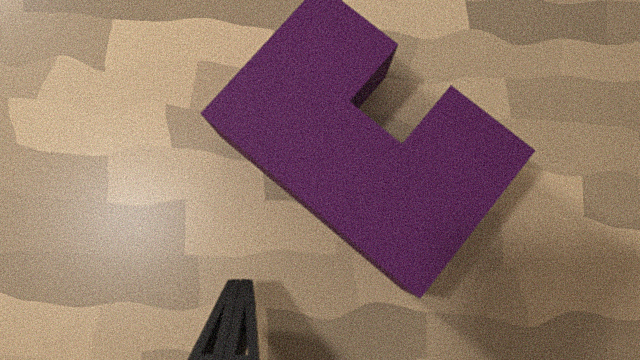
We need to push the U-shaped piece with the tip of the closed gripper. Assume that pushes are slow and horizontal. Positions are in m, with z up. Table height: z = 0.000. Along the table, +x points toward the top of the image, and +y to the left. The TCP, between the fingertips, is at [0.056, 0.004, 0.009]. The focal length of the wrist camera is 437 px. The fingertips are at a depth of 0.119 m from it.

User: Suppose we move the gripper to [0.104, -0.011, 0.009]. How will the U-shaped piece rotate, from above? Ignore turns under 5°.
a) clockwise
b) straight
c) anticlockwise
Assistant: a

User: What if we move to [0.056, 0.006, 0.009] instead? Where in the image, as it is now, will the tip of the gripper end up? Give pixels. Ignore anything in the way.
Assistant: [234, 294]

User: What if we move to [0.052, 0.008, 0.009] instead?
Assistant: [227, 311]

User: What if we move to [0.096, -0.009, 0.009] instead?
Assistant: [290, 153]
